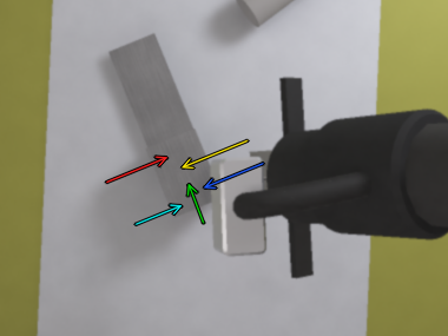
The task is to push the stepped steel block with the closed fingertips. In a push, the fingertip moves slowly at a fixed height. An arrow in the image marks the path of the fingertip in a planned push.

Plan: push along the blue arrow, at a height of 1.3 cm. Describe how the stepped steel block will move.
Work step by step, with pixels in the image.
The push goes from (263, 163) to (205, 187).
In the image, it goes mostly left.
The center of mass is at (176, 153).
The push's line passes below the center of mass.
Pushing left, below the center of mass, turns it clockwise.
Answer: It slides, and turns clockwise by about 10° (seen from above).
